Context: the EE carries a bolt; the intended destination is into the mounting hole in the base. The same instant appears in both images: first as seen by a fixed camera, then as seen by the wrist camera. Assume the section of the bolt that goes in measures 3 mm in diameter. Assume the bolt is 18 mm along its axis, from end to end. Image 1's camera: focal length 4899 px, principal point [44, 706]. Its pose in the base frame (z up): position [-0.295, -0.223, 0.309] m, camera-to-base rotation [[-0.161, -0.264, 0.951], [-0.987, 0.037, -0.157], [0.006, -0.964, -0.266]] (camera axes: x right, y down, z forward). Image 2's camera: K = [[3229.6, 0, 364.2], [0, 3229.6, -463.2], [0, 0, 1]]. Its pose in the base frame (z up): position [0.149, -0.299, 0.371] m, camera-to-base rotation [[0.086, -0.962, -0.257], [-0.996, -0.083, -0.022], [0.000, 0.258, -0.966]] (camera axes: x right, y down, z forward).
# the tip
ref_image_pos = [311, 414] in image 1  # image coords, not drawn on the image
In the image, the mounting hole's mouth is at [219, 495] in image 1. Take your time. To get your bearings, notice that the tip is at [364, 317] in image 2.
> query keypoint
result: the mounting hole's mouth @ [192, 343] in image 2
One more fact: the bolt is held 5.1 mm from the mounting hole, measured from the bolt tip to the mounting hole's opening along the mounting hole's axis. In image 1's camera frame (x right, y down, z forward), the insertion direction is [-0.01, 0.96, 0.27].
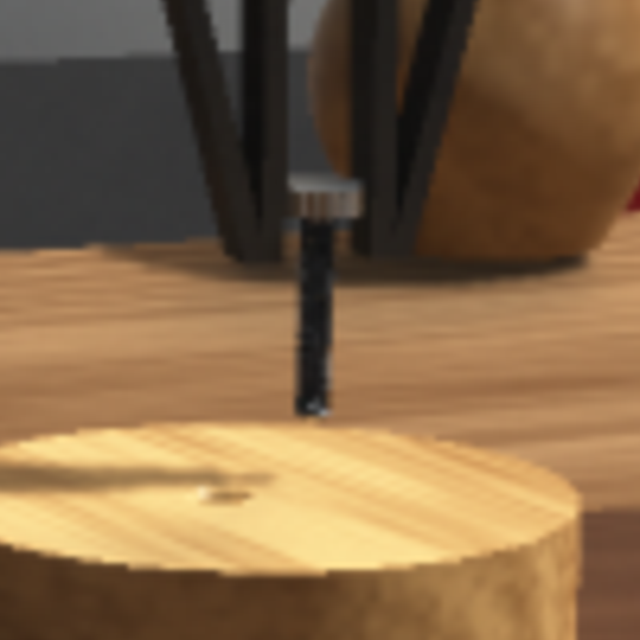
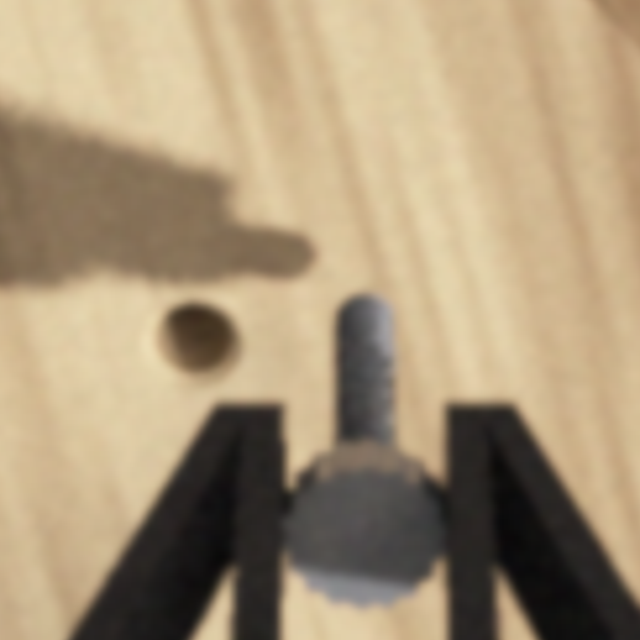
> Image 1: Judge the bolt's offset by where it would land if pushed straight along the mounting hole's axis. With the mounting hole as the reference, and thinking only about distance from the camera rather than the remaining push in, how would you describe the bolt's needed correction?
Closer to the camera
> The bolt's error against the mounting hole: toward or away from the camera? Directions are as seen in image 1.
Away
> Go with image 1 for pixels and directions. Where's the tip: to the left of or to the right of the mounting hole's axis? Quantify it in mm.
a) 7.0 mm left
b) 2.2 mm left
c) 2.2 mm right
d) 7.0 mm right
d
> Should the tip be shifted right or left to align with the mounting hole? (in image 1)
Left
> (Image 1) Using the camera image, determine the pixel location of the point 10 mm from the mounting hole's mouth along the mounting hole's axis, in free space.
[222, 368]
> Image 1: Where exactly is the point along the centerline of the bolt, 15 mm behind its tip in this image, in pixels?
[318, 226]
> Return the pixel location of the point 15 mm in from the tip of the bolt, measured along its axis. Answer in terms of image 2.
[364, 494]
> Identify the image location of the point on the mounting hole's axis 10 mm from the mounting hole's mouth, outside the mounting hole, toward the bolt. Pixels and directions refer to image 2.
[181, 449]
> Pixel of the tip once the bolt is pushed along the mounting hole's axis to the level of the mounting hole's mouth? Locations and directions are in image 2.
[364, 267]
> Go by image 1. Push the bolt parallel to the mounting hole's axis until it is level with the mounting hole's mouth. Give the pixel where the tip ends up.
[310, 477]
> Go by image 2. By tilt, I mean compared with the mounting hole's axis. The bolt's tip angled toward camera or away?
toward
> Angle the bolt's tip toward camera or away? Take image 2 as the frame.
away
